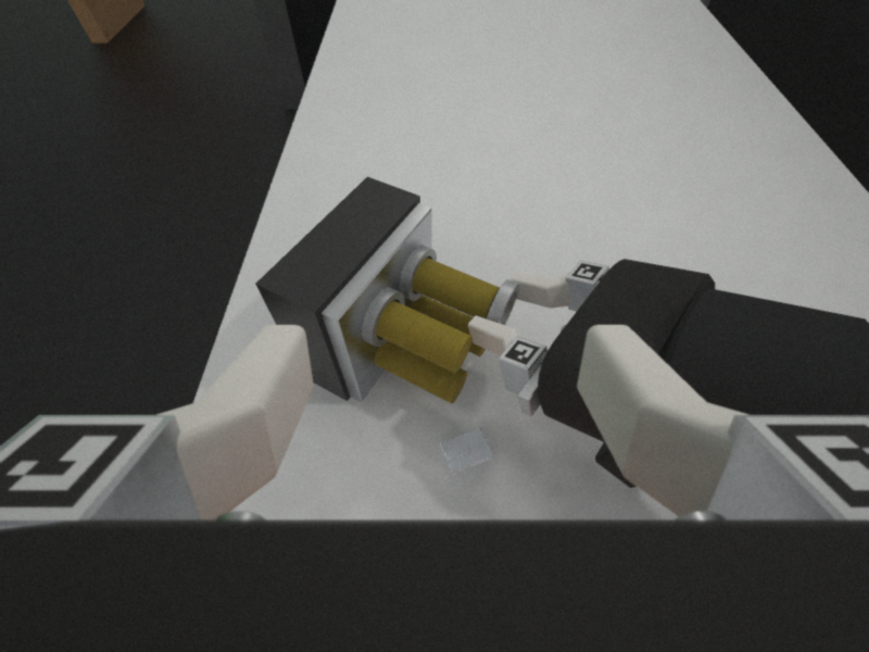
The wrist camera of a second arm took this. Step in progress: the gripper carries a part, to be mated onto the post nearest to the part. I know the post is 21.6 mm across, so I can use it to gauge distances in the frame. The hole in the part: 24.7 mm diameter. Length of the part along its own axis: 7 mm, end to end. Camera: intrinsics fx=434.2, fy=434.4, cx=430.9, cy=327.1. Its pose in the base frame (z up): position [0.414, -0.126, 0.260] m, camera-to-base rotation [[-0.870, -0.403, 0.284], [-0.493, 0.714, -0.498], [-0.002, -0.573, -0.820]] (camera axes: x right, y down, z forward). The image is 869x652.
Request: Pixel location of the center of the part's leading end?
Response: (496, 306)
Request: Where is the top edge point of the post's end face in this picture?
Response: (501, 288)
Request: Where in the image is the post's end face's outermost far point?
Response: (496, 306)
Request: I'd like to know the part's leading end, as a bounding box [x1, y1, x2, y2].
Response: [483, 279, 508, 333]
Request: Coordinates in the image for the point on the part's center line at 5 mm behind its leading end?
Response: (504, 309)
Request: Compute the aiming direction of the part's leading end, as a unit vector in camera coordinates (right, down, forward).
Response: [-0.87, -0.40, 0.28]
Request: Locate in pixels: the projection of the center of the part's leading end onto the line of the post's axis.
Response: (496, 306)
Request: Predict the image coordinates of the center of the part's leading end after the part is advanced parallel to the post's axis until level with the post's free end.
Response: (493, 305)
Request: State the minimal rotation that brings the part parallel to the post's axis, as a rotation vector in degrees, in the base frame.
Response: [0, 0, -1]
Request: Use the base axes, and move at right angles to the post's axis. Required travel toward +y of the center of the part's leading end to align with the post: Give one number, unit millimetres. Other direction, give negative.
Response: 0.3
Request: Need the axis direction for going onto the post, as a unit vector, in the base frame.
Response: [1.00, 0.00, 0.00]
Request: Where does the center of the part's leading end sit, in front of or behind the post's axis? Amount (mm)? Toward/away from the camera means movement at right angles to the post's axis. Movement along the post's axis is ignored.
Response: Hard to tell from this view: somewhere between 5.0 mm in front and 10.0 mm behind. I'd look again from closer, or from another side.
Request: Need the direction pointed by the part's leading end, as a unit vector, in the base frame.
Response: [1.00, 0.01, 0.00]
